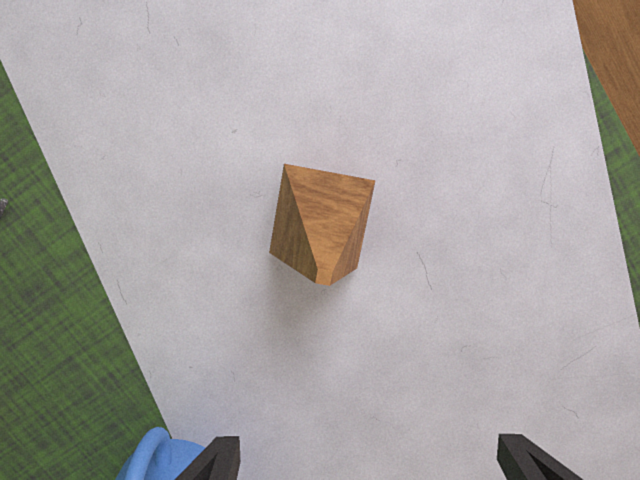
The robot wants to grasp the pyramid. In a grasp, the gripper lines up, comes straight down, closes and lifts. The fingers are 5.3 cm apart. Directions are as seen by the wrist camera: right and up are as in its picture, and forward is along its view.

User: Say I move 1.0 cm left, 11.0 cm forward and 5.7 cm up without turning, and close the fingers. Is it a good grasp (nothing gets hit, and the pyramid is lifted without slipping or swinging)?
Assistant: No
